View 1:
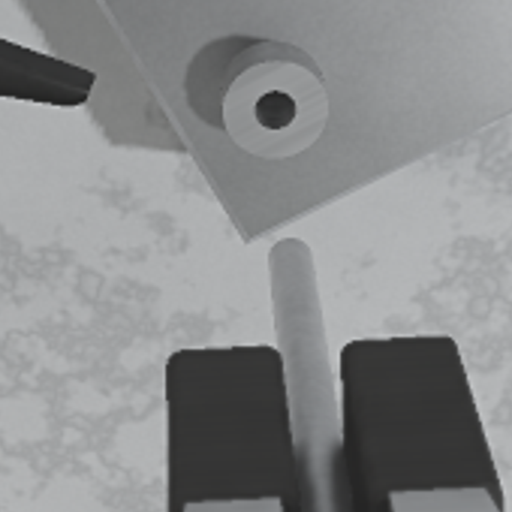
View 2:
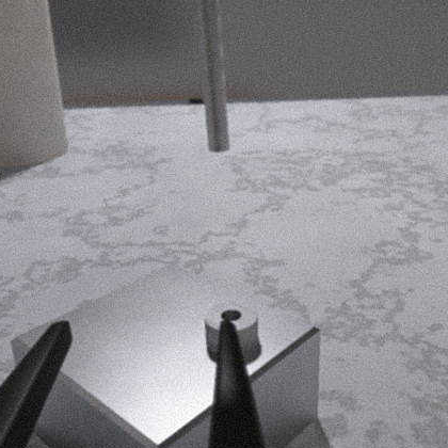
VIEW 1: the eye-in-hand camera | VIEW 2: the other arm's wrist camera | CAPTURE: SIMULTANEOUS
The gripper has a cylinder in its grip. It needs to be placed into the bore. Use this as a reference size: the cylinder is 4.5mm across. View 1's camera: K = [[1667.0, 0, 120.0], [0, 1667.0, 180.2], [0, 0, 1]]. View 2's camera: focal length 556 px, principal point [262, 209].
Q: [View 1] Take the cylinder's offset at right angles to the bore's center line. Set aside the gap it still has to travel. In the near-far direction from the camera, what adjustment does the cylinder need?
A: Move it farther from the camera.

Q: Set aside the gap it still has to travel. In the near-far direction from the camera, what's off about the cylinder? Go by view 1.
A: It's too near the camera.

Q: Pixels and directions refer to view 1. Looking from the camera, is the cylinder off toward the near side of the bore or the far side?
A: Near side

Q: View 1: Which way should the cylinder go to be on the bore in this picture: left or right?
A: right

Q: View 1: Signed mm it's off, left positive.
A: 0.9 mm

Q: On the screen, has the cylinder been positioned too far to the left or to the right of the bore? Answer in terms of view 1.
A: It has been positioned too far to the left.

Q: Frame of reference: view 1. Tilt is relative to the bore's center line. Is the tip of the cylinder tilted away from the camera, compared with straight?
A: Yes

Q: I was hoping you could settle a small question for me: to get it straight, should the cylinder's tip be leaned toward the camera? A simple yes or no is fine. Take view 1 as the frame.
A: Yes

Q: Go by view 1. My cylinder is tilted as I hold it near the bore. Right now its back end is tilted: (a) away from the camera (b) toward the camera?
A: b
